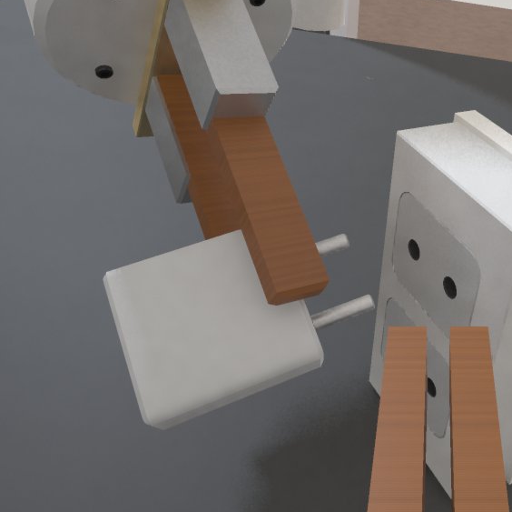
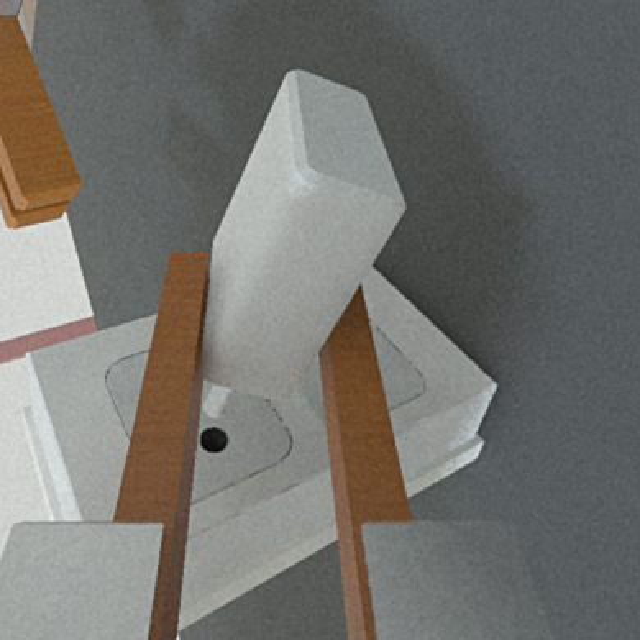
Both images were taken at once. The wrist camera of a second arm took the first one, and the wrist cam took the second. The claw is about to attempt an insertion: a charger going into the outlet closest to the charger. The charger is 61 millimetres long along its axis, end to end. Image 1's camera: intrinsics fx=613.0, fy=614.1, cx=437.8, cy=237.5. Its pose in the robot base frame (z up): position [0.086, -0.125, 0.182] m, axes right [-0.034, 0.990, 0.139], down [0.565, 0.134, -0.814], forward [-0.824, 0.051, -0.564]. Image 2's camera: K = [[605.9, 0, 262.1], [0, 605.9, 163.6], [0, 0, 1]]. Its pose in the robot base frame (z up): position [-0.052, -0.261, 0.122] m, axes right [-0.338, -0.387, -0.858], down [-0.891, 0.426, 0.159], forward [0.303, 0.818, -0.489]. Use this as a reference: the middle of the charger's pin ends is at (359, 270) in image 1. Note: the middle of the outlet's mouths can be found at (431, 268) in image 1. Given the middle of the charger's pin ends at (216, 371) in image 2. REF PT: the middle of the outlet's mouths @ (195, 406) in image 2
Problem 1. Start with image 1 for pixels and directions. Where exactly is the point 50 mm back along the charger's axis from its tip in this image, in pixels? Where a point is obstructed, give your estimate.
(175, 336)
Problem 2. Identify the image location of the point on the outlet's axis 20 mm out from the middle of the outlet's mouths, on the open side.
(369, 286)
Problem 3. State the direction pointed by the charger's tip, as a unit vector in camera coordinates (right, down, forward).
[0.90, -0.32, 0.30]
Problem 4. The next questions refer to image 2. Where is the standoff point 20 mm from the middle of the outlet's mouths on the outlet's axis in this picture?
(201, 344)
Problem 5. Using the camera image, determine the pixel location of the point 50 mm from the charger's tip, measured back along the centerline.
(314, 178)
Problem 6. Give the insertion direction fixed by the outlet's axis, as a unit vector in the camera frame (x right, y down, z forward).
[-0.12, 0.86, 0.49]
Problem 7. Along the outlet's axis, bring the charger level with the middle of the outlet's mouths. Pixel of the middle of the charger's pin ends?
(209, 431)
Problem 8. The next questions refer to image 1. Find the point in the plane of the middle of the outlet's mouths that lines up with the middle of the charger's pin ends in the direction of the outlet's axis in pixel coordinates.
(417, 254)
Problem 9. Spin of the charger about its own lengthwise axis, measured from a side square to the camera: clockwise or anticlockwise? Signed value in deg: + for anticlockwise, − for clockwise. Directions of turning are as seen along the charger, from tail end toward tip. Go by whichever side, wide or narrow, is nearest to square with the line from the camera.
16
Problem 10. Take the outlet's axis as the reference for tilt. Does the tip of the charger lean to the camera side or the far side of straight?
It leans to the camera side, by 14°.
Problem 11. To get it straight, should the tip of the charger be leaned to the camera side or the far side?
Lean it 14° to the far side.
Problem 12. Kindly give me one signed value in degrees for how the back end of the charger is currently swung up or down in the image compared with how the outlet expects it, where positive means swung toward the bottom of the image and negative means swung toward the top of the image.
+4°
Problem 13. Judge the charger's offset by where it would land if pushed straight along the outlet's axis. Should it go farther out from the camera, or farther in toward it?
Farther in toward the camera, 5.3 mm.
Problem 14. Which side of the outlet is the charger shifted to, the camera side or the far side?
The far side, 5.3 mm.
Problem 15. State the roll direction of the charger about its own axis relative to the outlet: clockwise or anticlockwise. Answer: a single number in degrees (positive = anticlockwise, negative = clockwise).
-30
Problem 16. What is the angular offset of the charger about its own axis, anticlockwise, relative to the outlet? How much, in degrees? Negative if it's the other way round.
-30
